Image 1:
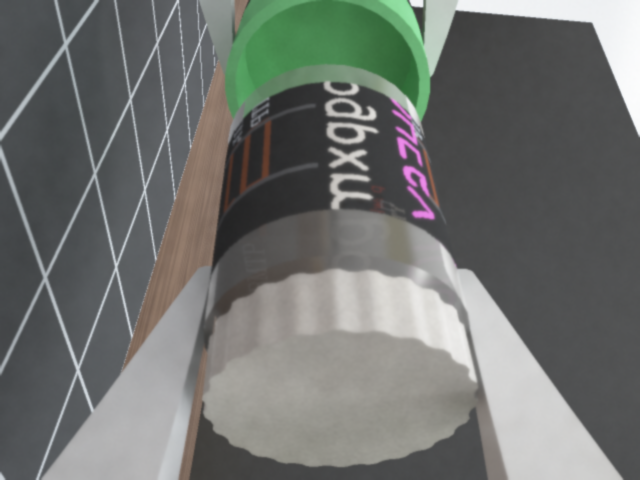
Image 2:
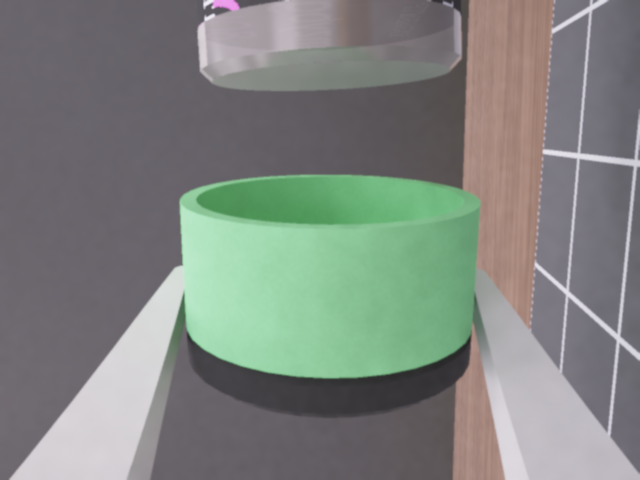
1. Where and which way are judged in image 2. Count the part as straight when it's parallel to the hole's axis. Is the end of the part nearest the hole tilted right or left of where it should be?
right

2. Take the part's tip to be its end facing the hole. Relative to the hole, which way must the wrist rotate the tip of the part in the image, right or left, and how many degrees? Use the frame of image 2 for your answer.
Left, 3 degrees

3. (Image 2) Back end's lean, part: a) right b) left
b

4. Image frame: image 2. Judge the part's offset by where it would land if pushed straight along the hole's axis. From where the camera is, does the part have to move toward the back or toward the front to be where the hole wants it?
front

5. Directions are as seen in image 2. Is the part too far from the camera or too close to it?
Too far from the camera, by 3.9 mm.

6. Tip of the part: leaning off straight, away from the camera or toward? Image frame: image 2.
Toward
